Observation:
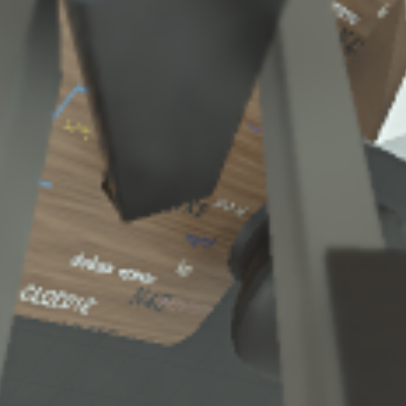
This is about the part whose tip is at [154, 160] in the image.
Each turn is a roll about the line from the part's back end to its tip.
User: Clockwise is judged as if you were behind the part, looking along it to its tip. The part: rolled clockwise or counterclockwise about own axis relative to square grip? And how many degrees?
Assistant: 19° counterclockwise
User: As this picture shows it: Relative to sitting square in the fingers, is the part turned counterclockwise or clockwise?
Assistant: counterclockwise
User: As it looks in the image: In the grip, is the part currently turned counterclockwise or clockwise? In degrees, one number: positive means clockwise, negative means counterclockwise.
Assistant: -19
